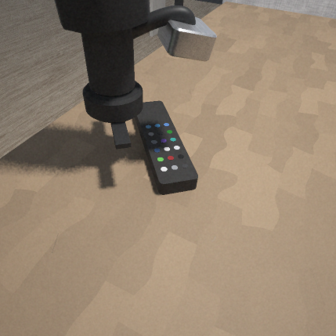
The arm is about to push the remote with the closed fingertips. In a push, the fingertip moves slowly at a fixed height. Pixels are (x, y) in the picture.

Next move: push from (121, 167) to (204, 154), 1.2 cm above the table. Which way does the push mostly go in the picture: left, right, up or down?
right

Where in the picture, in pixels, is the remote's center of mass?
(160, 140)

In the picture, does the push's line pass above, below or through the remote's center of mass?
Below it

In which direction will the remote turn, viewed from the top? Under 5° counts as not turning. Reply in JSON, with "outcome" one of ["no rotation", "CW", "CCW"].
{"outcome": "CCW"}
